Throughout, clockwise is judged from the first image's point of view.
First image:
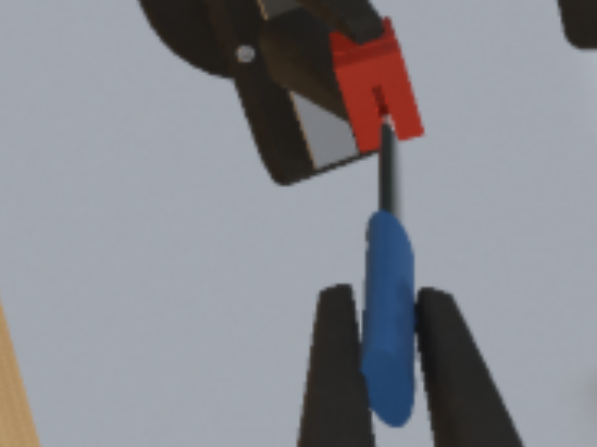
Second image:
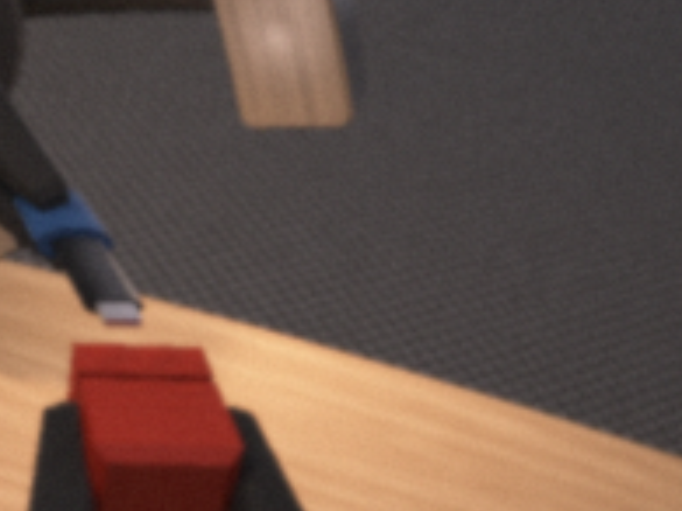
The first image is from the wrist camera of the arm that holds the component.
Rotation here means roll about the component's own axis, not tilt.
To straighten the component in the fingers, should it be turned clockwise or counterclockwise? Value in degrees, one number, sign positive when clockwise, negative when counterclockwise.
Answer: 22
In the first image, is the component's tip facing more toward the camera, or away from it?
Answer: away
